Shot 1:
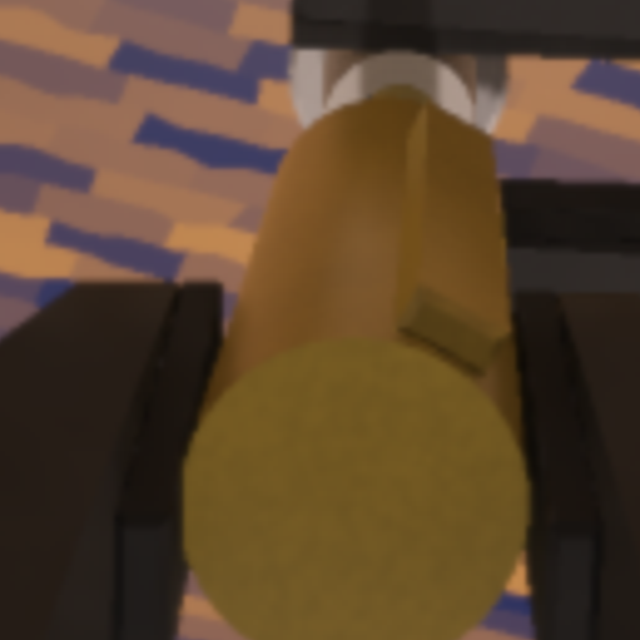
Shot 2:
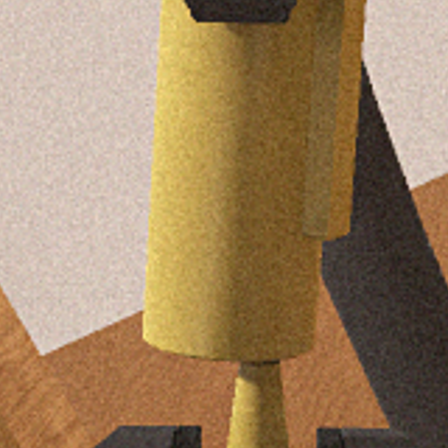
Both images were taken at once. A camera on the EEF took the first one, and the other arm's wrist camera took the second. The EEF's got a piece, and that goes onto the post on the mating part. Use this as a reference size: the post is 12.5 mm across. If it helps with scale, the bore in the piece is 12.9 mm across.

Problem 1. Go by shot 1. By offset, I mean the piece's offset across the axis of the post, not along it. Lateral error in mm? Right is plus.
-0.9 mm

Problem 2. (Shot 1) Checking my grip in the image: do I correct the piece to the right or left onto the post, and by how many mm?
Right, 0.9 mm

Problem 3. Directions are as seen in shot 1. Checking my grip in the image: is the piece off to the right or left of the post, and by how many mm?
Left, 0.9 mm

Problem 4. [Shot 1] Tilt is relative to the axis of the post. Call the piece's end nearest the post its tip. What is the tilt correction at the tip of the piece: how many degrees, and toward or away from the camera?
3° toward the camera

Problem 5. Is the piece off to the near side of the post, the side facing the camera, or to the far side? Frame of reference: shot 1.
far

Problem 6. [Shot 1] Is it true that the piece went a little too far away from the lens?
Yes
